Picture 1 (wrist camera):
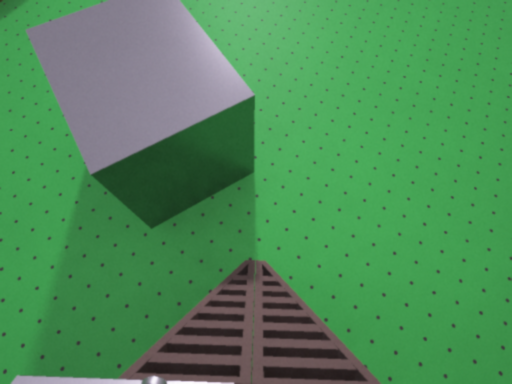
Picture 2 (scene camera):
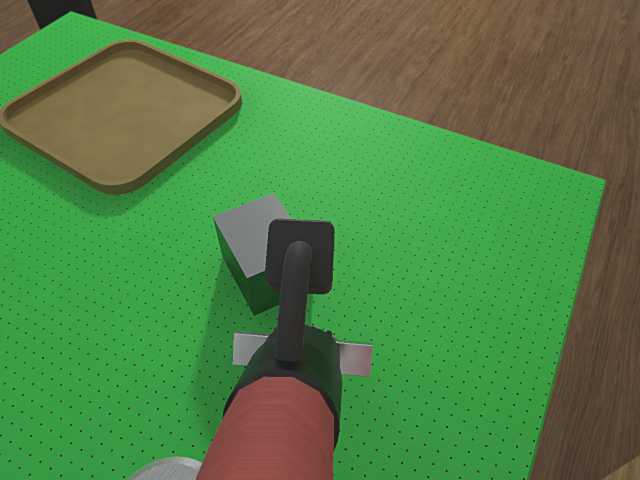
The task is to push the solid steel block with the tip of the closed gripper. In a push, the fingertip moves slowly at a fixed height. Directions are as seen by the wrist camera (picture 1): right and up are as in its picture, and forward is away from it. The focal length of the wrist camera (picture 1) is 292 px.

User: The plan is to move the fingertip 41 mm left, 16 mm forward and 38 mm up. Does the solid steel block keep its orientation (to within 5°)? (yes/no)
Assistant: no

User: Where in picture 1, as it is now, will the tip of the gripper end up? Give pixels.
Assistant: (160, 168)

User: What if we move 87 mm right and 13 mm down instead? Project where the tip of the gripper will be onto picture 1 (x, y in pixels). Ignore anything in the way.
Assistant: (490, 304)

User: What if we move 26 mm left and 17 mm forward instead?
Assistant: (194, 258)
